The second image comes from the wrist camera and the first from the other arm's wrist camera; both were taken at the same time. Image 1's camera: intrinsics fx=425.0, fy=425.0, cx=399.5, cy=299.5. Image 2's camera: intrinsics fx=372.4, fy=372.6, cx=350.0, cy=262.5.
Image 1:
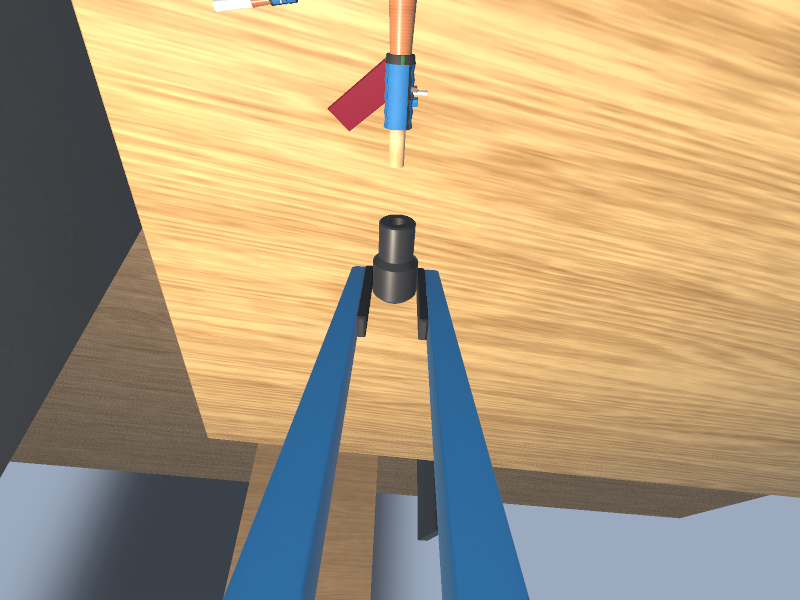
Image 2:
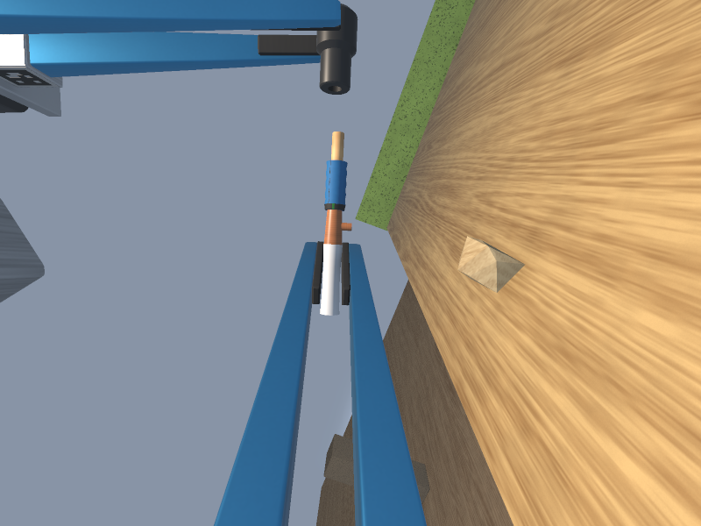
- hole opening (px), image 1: (397, 221)
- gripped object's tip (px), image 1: (396, 165)
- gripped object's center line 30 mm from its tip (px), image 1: (401, 25)
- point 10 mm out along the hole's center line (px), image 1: (399, 185)
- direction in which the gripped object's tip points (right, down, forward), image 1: [-0.04, 0.82, 0.58]
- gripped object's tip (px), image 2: (338, 133)
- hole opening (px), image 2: (334, 89)
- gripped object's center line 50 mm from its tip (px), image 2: (330, 287)
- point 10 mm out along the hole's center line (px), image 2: (333, 120)
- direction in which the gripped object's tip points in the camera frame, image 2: [0.05, -1.00, -0.04]
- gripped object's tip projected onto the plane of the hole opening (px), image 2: (340, 87)
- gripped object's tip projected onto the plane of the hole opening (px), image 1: (394, 218)

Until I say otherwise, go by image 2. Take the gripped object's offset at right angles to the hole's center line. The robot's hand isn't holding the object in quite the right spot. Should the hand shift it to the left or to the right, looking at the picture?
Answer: It should shift it to the left.

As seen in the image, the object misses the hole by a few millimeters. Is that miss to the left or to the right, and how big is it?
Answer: To the right, 1.7 mm

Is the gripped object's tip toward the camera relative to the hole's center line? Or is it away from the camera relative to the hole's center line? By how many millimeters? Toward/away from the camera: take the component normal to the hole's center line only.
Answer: toward, 1.0 mm

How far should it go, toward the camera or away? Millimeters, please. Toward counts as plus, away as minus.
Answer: -1.0 mm

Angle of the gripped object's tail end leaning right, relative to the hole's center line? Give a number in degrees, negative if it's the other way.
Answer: -1

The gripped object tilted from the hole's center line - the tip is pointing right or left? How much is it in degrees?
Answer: right, 1 degree

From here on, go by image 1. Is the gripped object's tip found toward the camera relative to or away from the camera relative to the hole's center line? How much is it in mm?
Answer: away, 1.7 mm

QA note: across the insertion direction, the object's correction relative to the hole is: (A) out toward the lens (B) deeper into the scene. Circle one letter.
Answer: A
